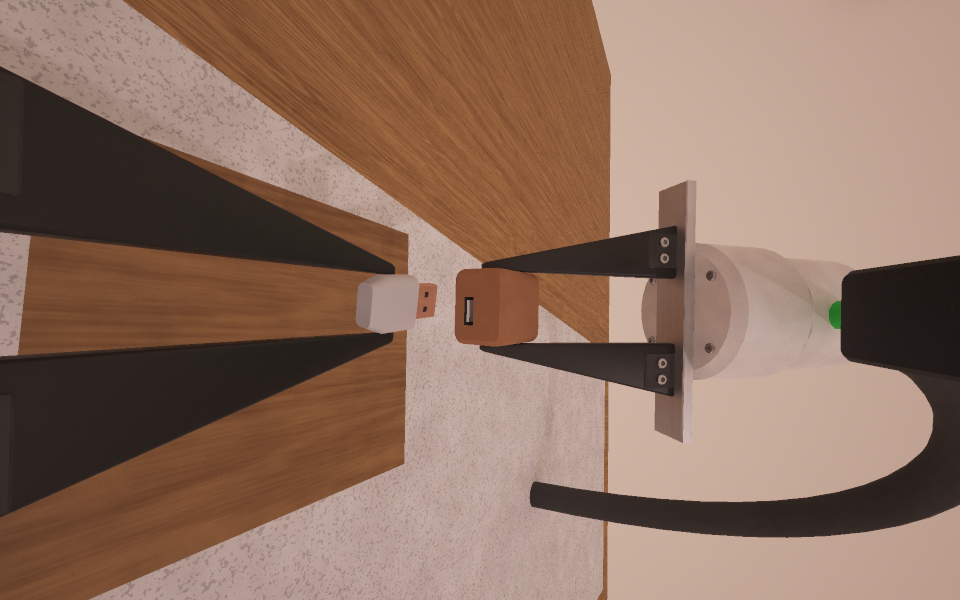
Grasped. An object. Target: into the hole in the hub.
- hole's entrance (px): [468, 311]
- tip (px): [431, 299]
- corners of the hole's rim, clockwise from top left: [464, 296], [473, 296], [472, 325], [463, 325]
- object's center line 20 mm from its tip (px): [391, 303]
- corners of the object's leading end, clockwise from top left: [429, 282], [438, 284], [434, 316], [425, 314]
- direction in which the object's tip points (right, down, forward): [0.57, -0.06, 0.82]
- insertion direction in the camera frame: [0.55, 0.02, 0.83]
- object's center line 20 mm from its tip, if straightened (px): [392, 298]
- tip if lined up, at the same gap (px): [428, 310]
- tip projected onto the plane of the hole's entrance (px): [471, 301]
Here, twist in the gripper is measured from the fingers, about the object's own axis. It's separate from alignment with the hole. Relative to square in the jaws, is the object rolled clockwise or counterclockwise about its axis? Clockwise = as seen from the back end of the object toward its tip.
clockwise
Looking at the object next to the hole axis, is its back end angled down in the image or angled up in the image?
down
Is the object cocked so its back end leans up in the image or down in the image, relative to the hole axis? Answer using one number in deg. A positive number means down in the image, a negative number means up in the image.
5
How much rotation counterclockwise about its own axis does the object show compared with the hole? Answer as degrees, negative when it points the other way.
-11
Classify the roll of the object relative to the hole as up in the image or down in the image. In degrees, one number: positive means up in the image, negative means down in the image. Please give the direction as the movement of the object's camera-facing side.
-11
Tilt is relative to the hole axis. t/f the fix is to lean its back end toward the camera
true
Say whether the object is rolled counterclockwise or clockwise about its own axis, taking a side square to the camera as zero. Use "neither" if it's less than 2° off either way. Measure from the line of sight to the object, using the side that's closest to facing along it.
clockwise
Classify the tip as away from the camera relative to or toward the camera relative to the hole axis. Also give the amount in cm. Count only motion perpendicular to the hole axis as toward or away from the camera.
0.15 cm toward
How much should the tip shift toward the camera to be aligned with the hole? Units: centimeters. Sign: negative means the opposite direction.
-0.15
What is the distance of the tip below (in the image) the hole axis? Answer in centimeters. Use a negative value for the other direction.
-0.42
